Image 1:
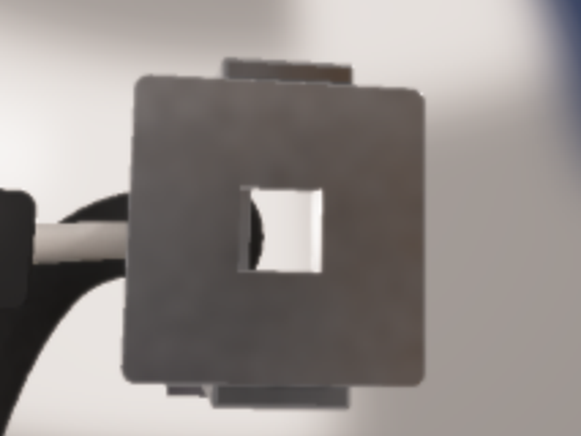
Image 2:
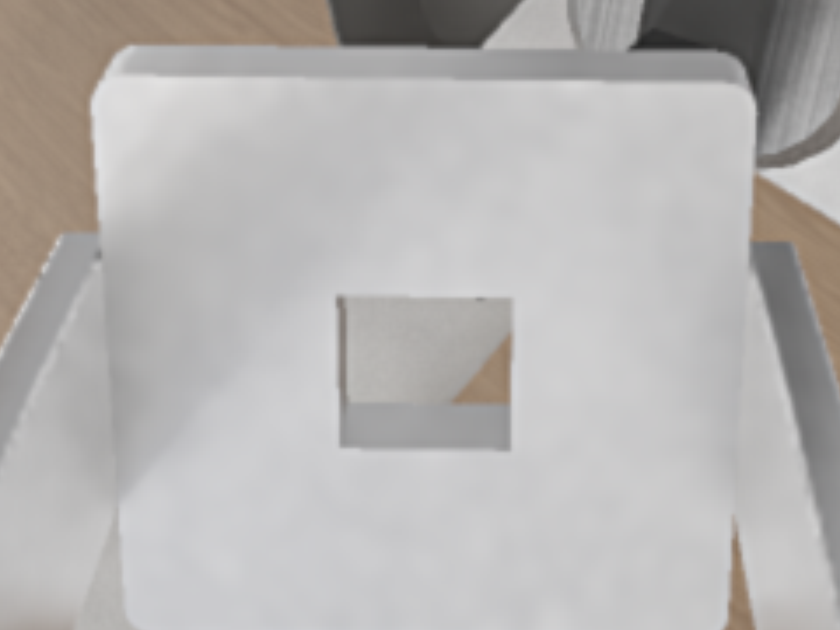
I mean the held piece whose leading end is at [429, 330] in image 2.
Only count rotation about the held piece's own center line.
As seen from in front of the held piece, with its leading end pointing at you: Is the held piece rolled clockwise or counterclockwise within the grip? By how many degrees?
0 degrees

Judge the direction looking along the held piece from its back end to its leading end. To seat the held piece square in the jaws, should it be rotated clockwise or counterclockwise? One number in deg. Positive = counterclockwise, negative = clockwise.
0

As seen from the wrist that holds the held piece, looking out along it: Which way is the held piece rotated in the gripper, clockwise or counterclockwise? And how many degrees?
0 degrees

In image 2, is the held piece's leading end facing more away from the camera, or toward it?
Away
